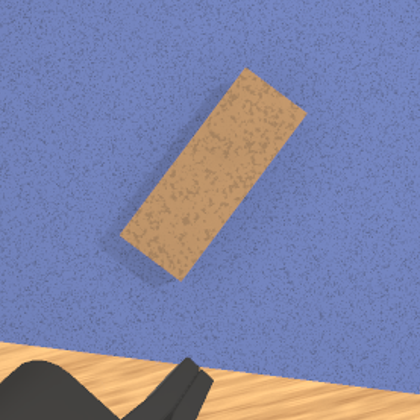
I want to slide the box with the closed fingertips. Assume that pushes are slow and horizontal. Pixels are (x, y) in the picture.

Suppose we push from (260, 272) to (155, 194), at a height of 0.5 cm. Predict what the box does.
It slides, and turns clockwise by about 45° (seen from above).
